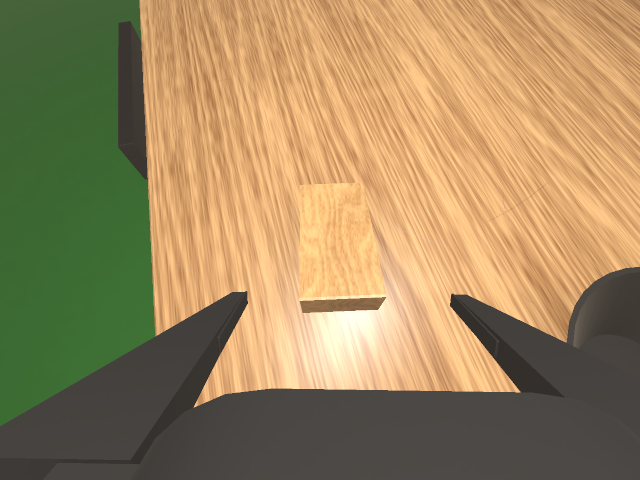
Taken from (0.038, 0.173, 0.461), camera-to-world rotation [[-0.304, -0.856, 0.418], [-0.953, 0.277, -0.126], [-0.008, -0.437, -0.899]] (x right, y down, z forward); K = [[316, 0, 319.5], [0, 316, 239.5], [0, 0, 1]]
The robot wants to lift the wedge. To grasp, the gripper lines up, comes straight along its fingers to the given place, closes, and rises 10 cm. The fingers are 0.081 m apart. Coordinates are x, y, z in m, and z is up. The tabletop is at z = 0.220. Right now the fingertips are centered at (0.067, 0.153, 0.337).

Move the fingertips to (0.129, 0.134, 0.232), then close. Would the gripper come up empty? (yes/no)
no

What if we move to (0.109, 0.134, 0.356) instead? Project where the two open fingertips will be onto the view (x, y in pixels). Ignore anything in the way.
(263, 175) and (460, 177)

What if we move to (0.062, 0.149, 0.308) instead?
(270, 322) and (440, 324)
